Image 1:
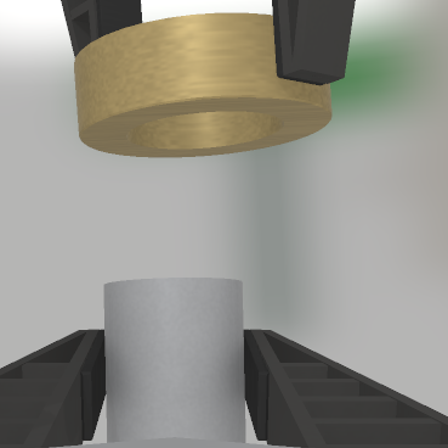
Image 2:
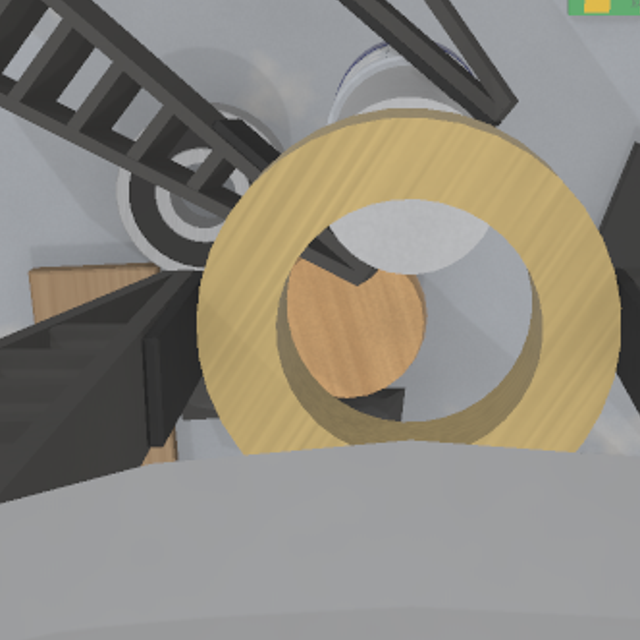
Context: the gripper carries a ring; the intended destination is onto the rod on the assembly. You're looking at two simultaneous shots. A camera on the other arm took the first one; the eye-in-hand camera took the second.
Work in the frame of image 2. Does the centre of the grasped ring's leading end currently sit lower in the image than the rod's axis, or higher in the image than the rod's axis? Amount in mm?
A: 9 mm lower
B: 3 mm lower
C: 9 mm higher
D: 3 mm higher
A

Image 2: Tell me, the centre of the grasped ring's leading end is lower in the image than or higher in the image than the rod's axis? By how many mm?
Lower, 9 mm

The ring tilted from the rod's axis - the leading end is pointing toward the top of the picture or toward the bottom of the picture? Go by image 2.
Down

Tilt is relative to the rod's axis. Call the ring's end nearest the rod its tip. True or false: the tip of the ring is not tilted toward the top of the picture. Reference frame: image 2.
True
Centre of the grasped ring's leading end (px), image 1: x=205, y=131
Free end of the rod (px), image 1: x=173, y=283
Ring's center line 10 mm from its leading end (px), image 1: x=201, y=79
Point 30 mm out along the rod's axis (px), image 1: x=169, y=122
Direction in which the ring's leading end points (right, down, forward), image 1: [0.07, 1.00, 0.04]
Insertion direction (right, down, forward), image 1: [0.02, 1.00, 0.00]
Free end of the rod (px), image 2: x=409, y=187
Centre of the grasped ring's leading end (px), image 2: x=409, y=304
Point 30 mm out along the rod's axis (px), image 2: x=409, y=237
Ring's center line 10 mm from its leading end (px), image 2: x=409, y=324
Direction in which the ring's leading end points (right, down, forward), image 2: [-0.02, -0.24, 0.97]
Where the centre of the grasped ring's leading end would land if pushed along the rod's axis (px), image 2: x=409, y=246
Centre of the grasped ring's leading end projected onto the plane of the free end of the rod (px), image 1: x=208, y=285

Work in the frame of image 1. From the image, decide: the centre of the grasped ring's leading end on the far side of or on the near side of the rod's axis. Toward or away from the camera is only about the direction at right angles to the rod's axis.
Far side

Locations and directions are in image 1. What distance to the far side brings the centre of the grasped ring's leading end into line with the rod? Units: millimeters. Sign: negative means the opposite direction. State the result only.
-6
